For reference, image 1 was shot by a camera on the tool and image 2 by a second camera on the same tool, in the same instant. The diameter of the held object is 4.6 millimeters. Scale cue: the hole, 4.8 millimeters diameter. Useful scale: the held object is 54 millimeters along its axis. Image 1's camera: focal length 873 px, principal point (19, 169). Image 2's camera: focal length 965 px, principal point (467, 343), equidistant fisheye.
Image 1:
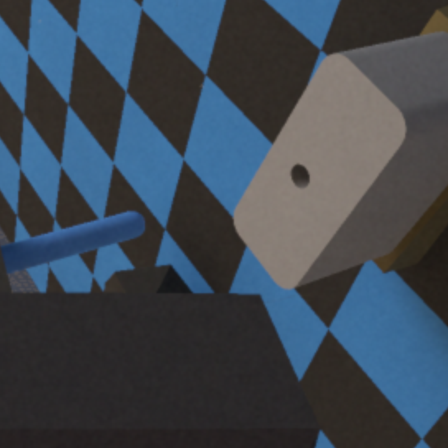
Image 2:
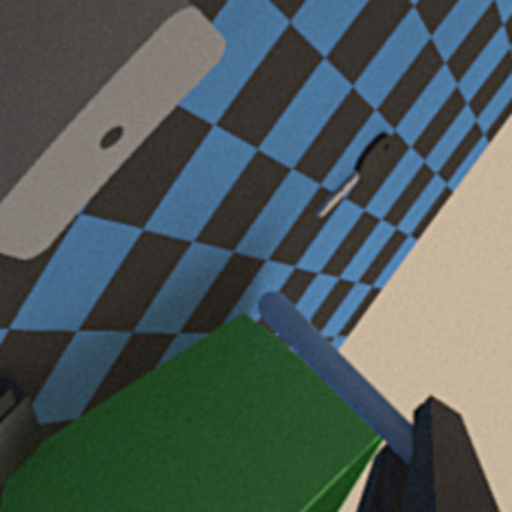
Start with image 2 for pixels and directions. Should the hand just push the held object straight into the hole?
Yes. It's lined up and straight, so slide it straight in.
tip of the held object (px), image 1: (142, 221)
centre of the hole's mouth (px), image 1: (300, 176)
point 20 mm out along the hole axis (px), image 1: (218, 199)
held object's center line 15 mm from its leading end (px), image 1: (67, 242)
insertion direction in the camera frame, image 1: [0.87, -0.21, 0.44]
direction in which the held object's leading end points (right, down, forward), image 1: [0.88, -0.20, 0.43]
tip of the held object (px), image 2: (262, 296)
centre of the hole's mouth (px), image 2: (111, 137)
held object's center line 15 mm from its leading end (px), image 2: (333, 367)
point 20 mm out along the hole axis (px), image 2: (190, 220)
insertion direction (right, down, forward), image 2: [-0.71, -0.70, 0.10]
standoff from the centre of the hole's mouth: 36.7 mm
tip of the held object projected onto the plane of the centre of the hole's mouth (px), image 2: (111, 137)
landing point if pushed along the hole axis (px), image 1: (300, 176)
